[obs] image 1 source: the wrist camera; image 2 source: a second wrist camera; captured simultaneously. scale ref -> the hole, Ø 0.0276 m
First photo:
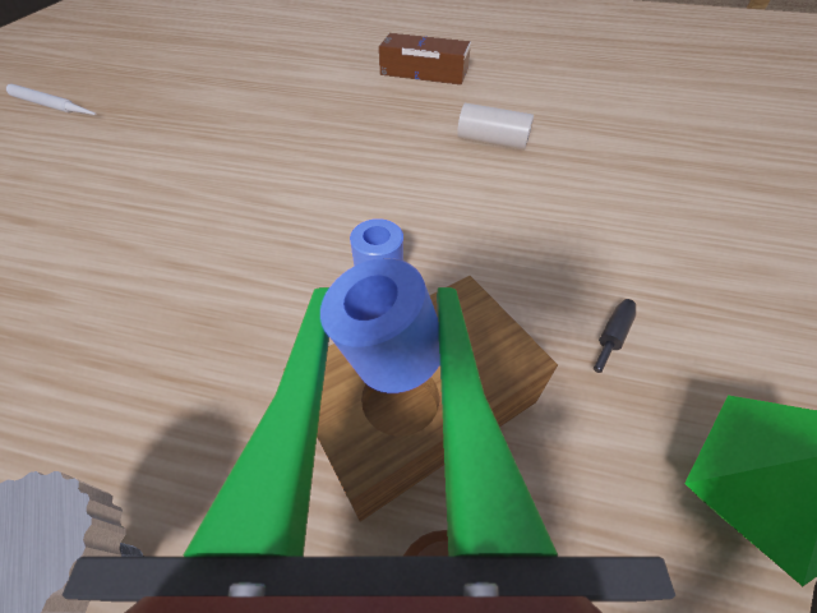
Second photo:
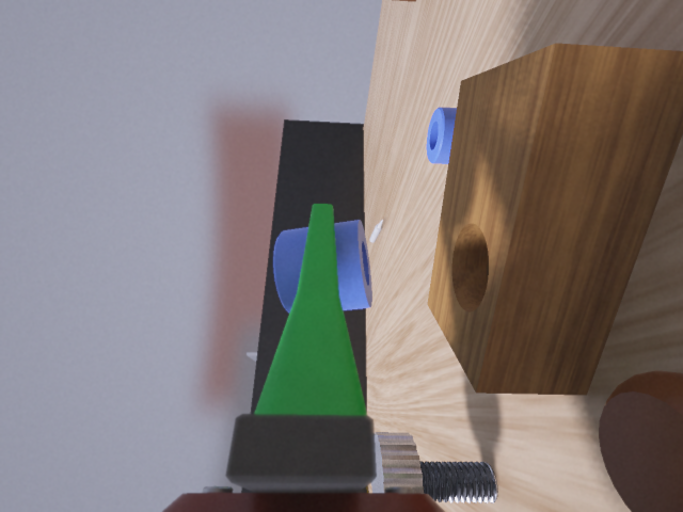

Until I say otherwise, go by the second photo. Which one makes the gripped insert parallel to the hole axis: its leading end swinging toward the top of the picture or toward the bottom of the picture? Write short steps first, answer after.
Leading end at (365, 263)
20 mm back along its center line: (303, 271)
If it were straight, that would be at (300, 261)
The difference has a component of 10.0 px toward the bottom of the picture
At about 3.2 px/mm, that's 10.0 / 3.2 = 3.1 mm
Its rear end leans asin(3.1 / 20) = 9° that way, so its leading end points toward the top of the picture
So: Down

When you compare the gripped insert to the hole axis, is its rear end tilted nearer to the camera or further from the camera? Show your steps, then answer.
If it were straight, the gripped insert would be seen about 84° from end-on
It's seen about 96° from end-on
Its rear end leans 96 - 84 = 12° further from the camera, so its leading end points nearer to the camera
So: Further
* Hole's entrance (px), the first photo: (400, 397)
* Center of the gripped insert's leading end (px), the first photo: (399, 349)
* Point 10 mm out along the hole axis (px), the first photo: (400, 384)
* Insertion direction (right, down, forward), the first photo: [0.00, 0.61, 0.79]
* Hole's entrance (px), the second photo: (468, 267)
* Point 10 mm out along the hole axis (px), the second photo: (436, 266)
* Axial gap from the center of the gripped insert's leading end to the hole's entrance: 32.2 mm
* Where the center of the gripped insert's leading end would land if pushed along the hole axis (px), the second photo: (468, 267)
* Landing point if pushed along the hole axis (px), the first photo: (400, 397)

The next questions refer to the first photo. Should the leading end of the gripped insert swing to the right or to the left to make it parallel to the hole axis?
Left
